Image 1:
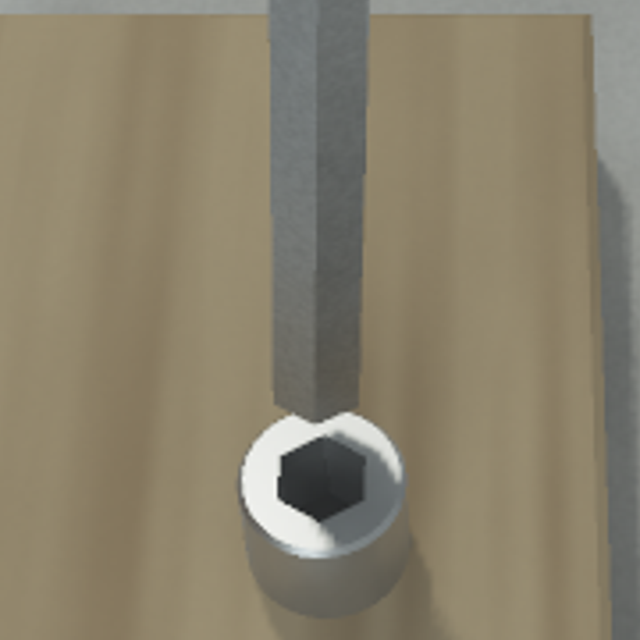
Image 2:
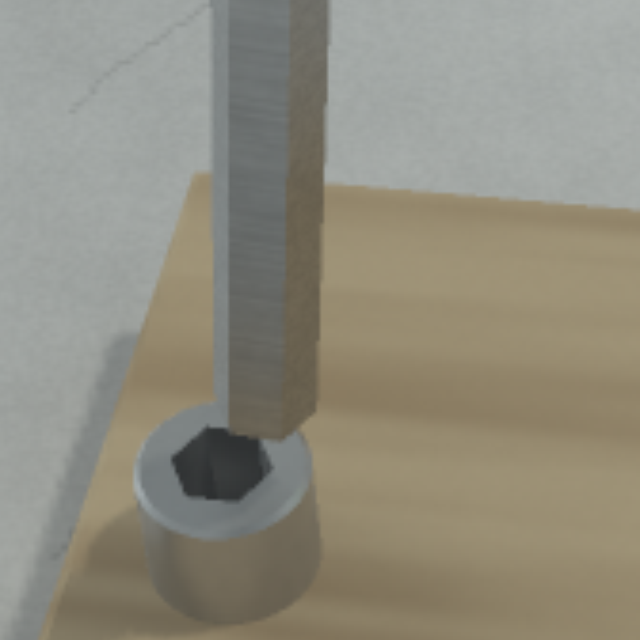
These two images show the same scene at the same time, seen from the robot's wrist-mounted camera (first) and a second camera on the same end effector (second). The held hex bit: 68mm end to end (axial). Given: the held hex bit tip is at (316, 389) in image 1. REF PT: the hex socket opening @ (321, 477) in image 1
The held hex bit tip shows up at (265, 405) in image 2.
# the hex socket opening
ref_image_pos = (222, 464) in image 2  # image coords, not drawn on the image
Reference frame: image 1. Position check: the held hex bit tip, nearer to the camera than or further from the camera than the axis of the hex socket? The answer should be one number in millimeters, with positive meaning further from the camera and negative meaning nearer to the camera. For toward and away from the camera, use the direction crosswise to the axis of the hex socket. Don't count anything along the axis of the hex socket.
3.2
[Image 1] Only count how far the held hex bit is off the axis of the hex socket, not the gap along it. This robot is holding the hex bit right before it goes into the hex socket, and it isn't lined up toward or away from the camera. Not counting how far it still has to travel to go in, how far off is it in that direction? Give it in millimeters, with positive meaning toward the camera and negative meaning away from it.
-3.2 mm
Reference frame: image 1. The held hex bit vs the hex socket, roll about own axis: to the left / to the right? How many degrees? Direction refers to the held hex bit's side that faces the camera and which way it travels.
0°
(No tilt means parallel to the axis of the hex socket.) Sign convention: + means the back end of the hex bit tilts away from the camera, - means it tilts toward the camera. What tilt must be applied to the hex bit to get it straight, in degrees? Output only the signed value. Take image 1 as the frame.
-5
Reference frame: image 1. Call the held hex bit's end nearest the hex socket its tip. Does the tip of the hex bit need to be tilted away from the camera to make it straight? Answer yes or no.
yes
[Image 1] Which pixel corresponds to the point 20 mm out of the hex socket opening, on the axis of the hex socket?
(304, 309)
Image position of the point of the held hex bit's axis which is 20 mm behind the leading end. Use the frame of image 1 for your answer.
(318, 184)
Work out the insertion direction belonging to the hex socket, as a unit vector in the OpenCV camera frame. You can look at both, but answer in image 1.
[0.06, 0.67, 0.74]
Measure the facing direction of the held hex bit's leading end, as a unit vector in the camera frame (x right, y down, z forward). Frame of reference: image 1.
[0.00, 0.75, 0.67]
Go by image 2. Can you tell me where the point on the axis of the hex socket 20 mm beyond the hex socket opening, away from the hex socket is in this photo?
(190, 237)
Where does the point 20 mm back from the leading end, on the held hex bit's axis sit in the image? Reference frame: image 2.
(267, 187)
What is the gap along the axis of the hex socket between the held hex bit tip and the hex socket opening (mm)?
5.8 mm
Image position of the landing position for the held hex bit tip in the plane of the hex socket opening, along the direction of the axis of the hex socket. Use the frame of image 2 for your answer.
(272, 467)
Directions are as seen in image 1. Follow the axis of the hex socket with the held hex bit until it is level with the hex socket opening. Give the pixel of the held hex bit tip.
(321, 435)
